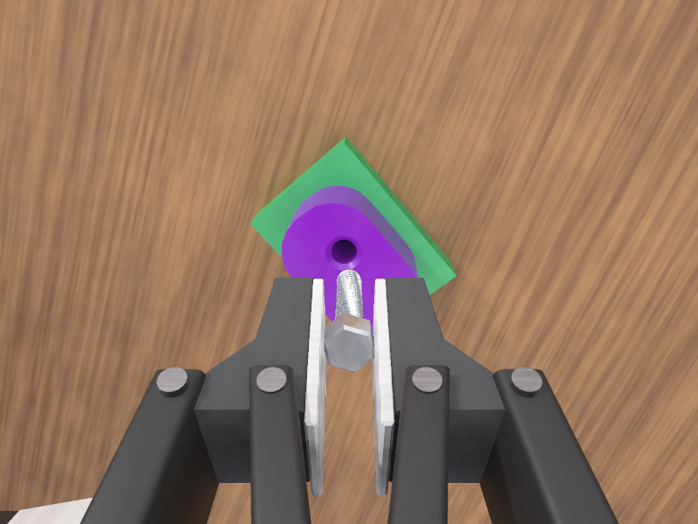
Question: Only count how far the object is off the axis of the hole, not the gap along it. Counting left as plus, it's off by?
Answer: -2.2 mm
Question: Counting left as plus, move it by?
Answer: 2.2 mm
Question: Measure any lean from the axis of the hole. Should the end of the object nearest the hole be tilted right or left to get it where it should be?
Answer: right
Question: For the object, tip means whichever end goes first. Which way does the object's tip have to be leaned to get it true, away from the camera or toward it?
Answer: Away
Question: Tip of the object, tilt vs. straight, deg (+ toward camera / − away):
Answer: 2°
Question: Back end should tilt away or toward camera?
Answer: toward
